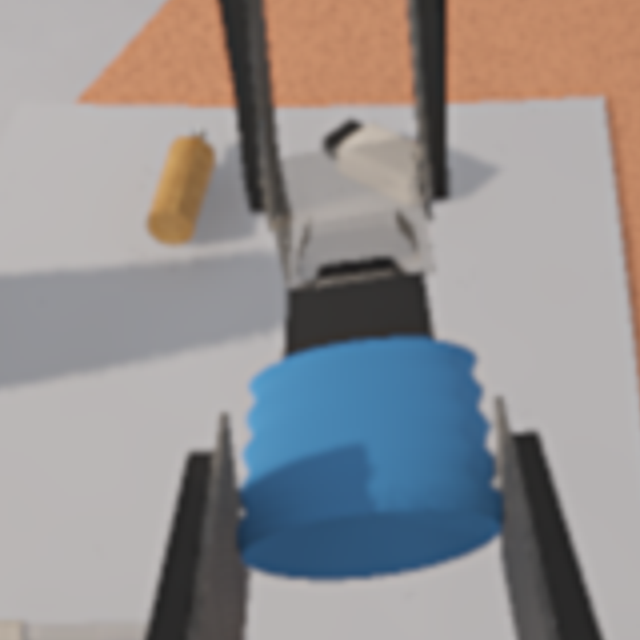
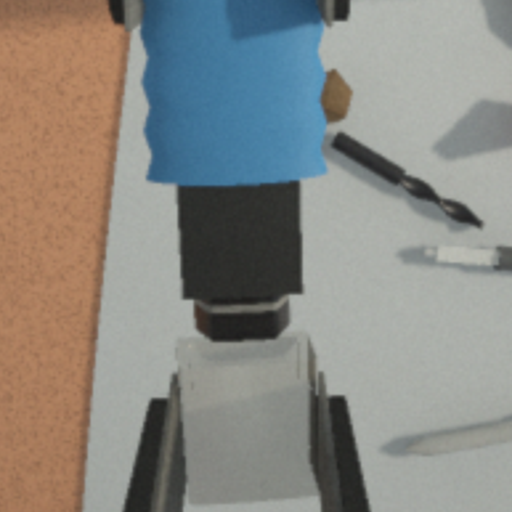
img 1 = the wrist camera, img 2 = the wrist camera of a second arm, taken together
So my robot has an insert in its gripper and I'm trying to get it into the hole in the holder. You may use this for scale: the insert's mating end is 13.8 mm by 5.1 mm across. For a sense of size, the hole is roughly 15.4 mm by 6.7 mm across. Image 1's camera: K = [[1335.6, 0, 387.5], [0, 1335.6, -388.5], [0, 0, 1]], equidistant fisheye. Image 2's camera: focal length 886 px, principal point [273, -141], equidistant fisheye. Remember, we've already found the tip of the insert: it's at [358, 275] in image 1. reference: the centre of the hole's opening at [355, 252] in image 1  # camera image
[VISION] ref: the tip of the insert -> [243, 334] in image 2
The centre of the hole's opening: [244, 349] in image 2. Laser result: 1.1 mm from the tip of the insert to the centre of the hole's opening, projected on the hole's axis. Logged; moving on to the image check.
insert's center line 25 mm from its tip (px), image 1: [363, 378]
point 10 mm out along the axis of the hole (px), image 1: [356, 289]
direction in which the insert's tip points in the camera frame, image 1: [-0.04, 0.01, 1.00]
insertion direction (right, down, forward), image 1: [-0.04, 0.01, 1.00]
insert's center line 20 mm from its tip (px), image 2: [238, 205]
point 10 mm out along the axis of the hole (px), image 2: [241, 286]
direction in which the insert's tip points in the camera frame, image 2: [0.03, 0.99, -0.10]
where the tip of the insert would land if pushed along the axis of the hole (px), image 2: [243, 340]
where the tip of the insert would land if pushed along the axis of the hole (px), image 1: [358, 271]

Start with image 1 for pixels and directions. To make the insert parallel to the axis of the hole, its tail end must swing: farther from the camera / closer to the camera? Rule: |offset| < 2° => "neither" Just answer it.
neither

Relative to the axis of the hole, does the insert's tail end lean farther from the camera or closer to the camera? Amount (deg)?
0°

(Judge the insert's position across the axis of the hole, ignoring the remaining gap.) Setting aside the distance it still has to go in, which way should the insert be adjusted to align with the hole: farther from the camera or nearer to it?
Nearer

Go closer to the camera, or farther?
Closer.

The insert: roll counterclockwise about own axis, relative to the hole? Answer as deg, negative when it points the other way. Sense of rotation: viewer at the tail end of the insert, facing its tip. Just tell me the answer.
-2
